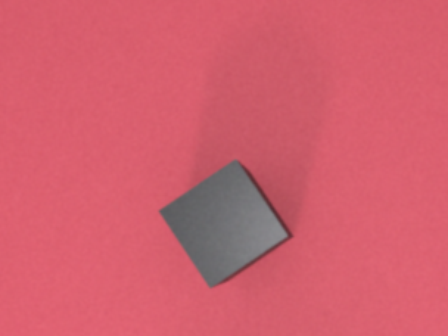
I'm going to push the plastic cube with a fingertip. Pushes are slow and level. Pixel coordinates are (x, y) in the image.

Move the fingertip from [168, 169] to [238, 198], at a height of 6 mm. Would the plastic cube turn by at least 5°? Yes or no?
Yes
